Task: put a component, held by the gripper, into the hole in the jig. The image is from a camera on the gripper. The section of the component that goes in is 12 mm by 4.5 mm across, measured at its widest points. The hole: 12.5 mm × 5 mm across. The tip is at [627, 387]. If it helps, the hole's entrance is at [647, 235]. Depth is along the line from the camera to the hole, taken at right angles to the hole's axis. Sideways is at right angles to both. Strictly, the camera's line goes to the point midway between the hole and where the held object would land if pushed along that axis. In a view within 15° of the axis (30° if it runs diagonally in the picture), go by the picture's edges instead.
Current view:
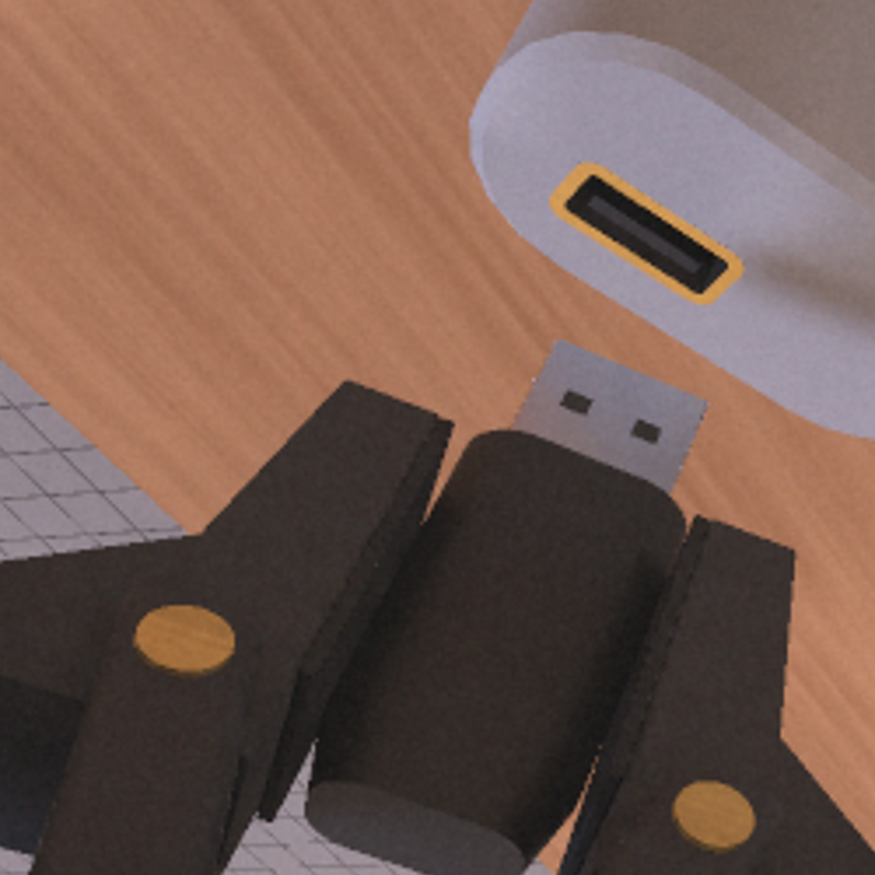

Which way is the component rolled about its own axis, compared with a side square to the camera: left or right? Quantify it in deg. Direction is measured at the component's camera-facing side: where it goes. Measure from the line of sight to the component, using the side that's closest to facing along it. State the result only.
2 deg left

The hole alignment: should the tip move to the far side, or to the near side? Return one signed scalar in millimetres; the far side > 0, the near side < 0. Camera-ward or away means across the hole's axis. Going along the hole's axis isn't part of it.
-3.3

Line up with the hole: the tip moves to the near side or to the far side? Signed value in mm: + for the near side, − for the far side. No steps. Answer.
3.3

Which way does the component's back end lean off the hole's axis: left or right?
left

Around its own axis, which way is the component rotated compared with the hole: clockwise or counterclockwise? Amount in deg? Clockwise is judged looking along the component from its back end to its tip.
16 deg counterclockwise

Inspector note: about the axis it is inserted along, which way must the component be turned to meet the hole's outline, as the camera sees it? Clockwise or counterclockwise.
clockwise

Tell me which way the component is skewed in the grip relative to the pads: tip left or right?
right

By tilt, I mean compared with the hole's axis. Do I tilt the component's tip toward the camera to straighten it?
Yes.

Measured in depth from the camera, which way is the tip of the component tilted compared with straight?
Away from the camera

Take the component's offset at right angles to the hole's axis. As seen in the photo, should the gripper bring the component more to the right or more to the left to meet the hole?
It should bring it more to the left.

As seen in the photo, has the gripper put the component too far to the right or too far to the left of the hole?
It has put it too far to the right.
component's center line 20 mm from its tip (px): [538, 575]
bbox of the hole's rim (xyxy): [561, 171, 731, 295]
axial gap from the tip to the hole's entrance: 12.3 mm
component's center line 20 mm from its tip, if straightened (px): [540, 593]
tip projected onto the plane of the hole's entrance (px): [673, 278]
